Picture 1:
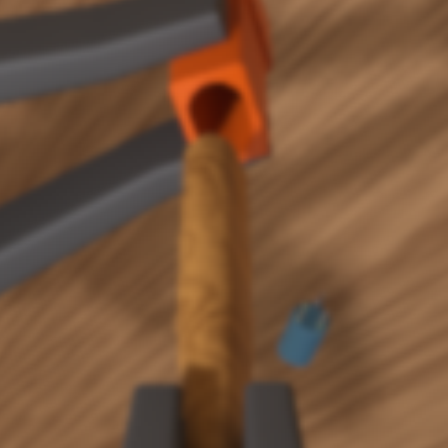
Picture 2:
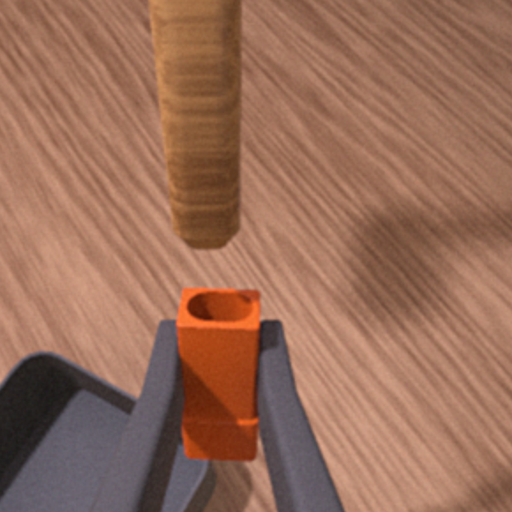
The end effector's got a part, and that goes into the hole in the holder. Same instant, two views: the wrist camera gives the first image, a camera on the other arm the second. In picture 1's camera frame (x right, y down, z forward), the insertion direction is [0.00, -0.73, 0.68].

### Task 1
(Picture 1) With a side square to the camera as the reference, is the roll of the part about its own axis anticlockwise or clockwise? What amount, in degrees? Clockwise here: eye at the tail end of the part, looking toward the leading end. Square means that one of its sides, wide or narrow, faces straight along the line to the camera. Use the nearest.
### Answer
Anticlockwise, 21°
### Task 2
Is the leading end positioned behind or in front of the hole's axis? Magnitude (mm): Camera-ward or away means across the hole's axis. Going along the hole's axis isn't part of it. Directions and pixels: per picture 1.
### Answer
In front, 2.4 mm
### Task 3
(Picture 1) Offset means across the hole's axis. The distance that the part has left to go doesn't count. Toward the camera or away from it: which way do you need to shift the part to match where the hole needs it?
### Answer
Away
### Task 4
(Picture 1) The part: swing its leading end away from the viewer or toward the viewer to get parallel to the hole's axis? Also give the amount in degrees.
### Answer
Toward, 1°
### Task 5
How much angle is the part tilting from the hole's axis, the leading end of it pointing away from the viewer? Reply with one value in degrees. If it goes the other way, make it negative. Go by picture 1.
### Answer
+1
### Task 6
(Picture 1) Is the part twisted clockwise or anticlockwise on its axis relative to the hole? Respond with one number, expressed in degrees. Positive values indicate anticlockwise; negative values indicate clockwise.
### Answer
+3
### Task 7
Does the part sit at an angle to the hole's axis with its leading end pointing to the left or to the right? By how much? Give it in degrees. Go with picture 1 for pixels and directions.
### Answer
0°
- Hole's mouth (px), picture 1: (221, 121)
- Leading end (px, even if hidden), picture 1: (216, 160)
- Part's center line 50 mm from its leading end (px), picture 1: (215, 334)
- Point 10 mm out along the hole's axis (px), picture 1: (220, 148)
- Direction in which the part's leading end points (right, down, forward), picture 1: [-0.01, -0.72, 0.69]
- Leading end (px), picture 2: (207, 242)
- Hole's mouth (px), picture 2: (219, 306)
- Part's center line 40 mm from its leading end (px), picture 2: (197, 35)
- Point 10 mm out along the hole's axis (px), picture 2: (219, 273)
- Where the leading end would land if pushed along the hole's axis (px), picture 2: (209, 306)
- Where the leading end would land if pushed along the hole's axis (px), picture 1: (217, 109)
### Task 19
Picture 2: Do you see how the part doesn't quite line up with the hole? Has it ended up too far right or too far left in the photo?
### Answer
It's ended up too far left.
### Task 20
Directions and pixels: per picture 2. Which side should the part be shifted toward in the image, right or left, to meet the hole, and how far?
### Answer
Right, 2.5 mm
